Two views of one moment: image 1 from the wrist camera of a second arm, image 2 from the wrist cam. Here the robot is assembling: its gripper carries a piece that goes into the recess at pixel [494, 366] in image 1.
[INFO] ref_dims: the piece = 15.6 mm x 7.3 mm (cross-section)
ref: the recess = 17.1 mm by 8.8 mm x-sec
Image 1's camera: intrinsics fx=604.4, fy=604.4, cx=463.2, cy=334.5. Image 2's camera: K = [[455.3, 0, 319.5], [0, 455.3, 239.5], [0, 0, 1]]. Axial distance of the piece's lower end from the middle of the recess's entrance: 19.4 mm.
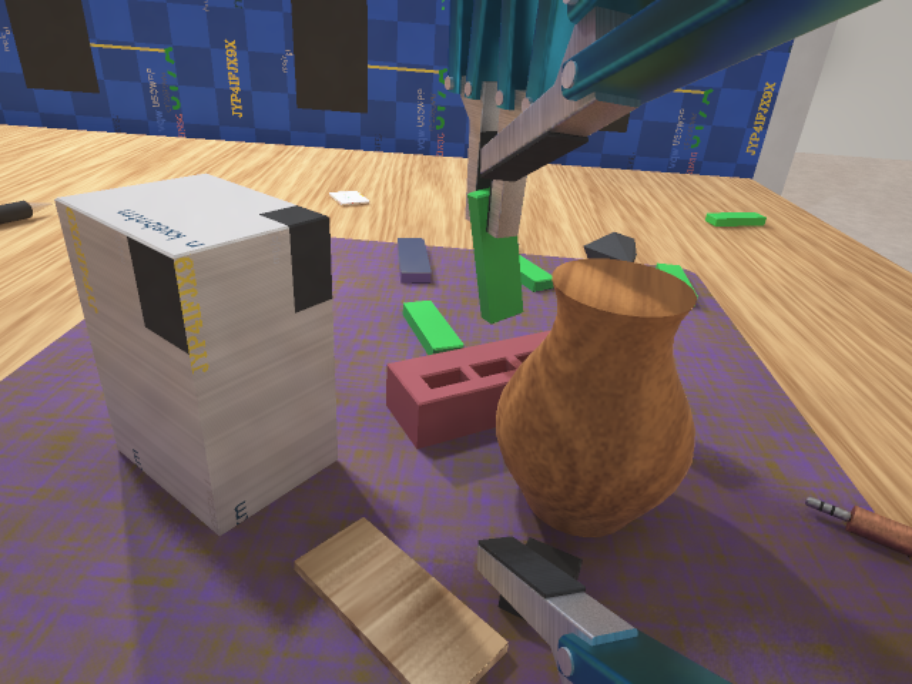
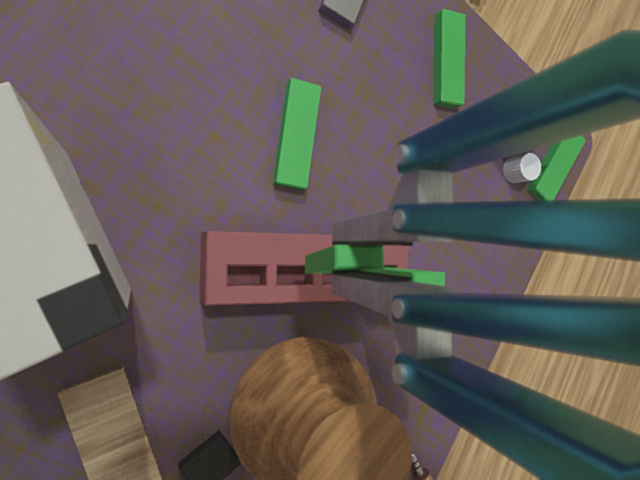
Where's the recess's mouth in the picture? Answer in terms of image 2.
(295, 275)

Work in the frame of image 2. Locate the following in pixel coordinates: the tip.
(323, 264)

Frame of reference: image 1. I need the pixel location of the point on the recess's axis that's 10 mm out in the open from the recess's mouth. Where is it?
(496, 345)

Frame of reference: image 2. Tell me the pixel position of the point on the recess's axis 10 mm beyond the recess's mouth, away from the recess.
(303, 277)

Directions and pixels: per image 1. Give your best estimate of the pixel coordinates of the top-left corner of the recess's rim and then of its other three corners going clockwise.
(470, 365), (506, 357), (517, 368), (481, 376)

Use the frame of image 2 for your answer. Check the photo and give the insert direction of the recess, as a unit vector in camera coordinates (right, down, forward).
[-0.37, 0.01, 0.93]

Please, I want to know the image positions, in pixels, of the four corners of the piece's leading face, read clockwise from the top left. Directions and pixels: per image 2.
(306, 257), (339, 257), (339, 271), (306, 271)

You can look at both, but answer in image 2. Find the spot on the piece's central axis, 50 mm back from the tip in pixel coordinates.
(358, 257)

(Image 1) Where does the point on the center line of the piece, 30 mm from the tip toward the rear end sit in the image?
(495, 246)

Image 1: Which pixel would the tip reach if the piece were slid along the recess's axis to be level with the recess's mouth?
(497, 357)

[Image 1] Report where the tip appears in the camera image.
(502, 316)

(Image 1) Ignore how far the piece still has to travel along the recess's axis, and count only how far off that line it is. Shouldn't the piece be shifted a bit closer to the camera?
Yes

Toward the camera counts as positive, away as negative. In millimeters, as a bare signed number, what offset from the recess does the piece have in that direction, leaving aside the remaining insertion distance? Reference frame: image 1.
-7.8

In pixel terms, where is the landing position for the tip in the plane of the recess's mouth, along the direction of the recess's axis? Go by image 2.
(307, 262)

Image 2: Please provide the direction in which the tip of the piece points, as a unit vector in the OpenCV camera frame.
[-0.21, 0.10, 0.97]

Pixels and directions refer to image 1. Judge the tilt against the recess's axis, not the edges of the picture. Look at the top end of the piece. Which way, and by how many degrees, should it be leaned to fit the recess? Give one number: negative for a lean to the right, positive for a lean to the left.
-11°

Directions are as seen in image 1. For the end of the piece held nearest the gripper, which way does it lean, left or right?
left
